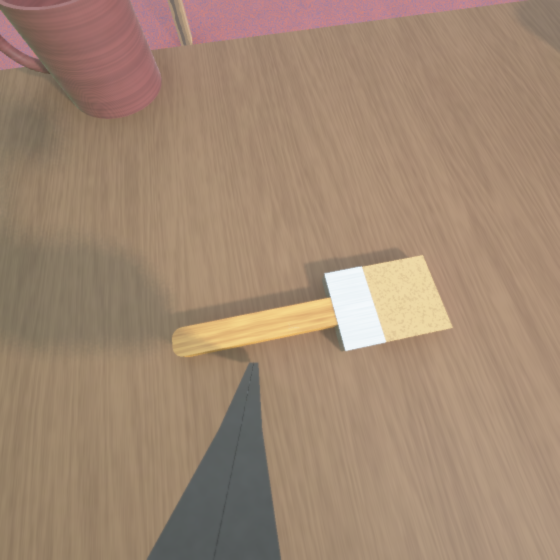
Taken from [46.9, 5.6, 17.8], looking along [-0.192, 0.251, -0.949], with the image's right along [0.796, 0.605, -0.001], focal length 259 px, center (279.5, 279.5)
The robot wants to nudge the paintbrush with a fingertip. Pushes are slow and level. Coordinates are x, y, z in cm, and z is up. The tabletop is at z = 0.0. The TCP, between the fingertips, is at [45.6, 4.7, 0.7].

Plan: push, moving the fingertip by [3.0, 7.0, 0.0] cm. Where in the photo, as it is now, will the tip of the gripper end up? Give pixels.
[354, 307]

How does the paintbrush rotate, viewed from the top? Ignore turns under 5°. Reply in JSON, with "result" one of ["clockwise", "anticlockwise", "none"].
{"result": "none"}

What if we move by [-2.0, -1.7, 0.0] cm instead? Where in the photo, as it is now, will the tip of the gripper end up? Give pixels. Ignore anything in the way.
[211, 368]

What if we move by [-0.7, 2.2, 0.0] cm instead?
[266, 331]
